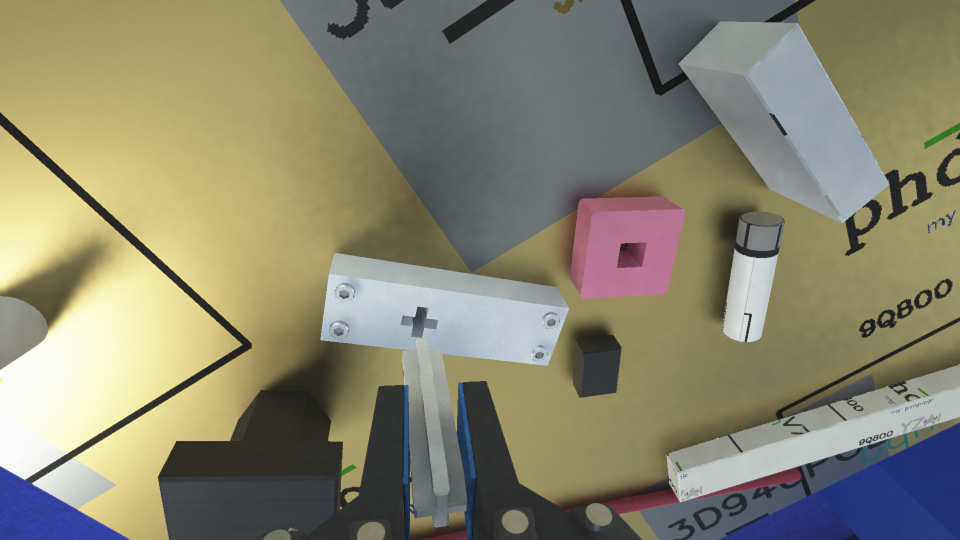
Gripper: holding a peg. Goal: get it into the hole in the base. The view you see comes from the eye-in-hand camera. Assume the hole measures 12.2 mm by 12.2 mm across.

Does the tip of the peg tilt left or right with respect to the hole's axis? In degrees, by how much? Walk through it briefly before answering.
Tip at [421, 352]
50 mm back along its center line: [440, 497]
If it were straight, that would be at [431, 492]
The difference has a component of 8.1 px right
At about 4.63 px/mm, that's 8.1 / 4.63 = 1.7 mm
Its rear end leans asin(1.7 / 50) = 2° that way, so its tip points left
Answer: Left, 2 degrees
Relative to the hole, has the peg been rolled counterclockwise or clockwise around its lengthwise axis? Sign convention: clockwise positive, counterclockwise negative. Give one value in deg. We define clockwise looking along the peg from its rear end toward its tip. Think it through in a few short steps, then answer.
Across its tip, its midline runs from [404, 354] to [438, 351]
Matched to the hole, that would run from [404, 351] to [438, 354]
So it's rolled about 11° counterclockwise
Answer: -11
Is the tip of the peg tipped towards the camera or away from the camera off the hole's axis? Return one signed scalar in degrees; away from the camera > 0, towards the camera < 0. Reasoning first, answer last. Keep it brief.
If it were straight, the peg would be seen about 37° from end-on
It's seen about 39° from end-on
Its rear end leans 39 - 37 = 2° away from the camera, so its tip points towards the camera
Answer: -2
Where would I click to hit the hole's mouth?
[419, 322]
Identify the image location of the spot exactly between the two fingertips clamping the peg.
[433, 415]
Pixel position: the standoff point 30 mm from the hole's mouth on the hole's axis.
[423, 380]
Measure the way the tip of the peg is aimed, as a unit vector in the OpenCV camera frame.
[-0.18, -0.49, 0.85]
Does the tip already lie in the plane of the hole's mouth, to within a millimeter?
No
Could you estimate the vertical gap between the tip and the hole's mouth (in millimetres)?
17.0 mm
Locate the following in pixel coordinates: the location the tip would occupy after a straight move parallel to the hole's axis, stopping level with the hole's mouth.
[419, 322]
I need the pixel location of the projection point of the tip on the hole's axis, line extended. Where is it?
[421, 353]
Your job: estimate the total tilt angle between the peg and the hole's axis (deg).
3 degrees
